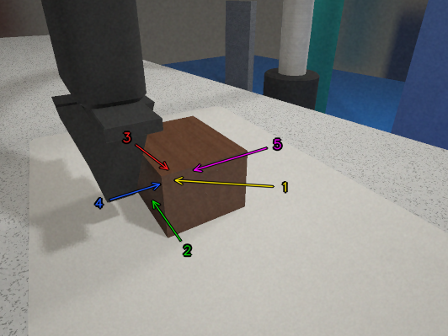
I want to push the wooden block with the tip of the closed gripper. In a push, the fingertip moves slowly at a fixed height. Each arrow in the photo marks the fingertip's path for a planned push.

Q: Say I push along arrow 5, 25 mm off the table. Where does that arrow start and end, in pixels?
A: From (266, 148) to (194, 170)

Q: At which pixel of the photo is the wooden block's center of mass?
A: (182, 167)

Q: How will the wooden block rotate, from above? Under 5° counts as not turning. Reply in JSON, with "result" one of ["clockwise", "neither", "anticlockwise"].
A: {"result": "clockwise"}
